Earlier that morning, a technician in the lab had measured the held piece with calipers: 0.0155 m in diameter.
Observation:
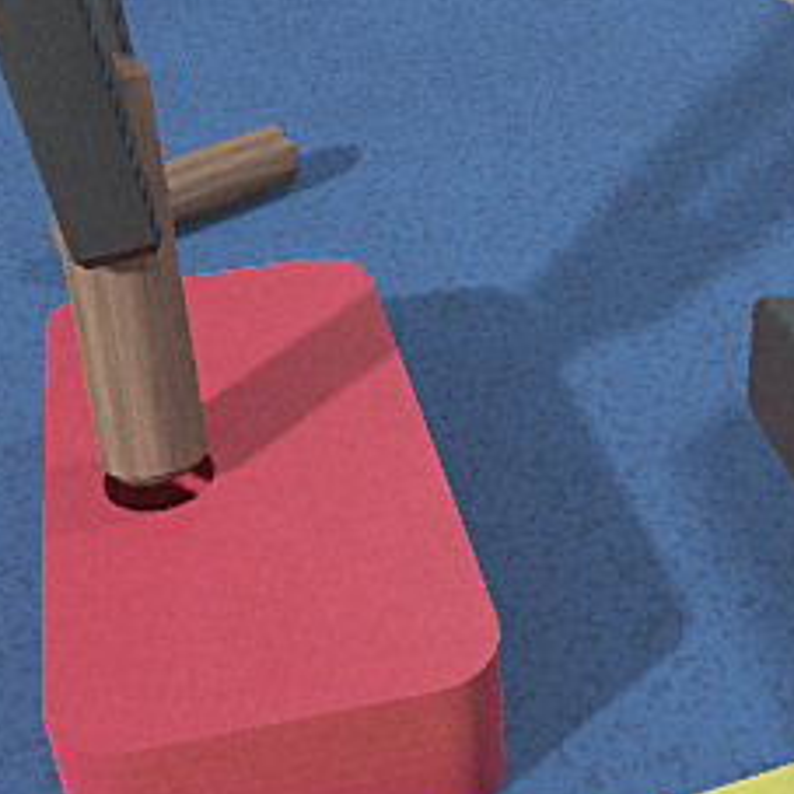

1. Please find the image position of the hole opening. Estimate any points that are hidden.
(159, 476)

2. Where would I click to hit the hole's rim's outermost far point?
(153, 443)

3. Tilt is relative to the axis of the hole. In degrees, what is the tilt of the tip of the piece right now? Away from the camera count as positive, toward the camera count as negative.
-15.0°

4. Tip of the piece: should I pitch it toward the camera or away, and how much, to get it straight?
Away, 15.0°

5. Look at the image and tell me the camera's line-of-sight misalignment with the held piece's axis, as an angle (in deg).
67.9 degrees

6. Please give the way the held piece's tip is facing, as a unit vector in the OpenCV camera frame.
[0.10, 0.95, 0.31]

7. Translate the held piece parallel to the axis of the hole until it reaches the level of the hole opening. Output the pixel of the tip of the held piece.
(159, 476)

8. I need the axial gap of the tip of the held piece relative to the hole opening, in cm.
0.16 cm

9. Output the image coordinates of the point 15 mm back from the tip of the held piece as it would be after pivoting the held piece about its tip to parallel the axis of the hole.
(141, 382)

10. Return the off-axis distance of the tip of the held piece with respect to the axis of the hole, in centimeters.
0.01 cm
